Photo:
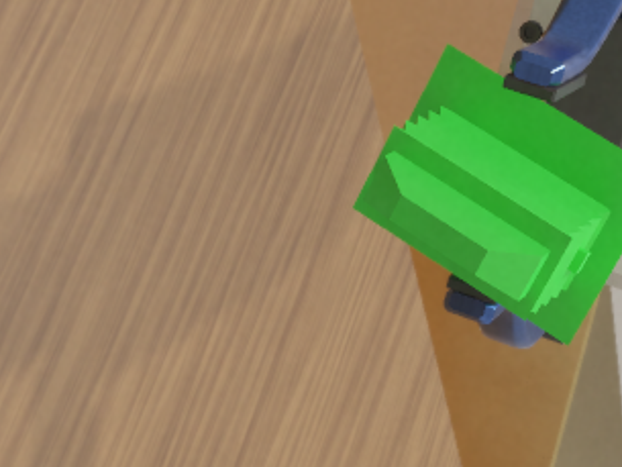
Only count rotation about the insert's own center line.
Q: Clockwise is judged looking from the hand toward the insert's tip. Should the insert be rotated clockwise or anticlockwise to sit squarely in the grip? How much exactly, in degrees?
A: Clockwise, 13.1°

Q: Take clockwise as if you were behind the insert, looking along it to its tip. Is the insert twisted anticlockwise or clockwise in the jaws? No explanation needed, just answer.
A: Anticlockwise

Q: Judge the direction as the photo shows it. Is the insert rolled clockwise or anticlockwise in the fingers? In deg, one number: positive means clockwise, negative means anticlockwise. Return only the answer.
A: 13.1

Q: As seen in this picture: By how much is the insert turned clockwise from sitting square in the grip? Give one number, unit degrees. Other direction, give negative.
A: 13.1
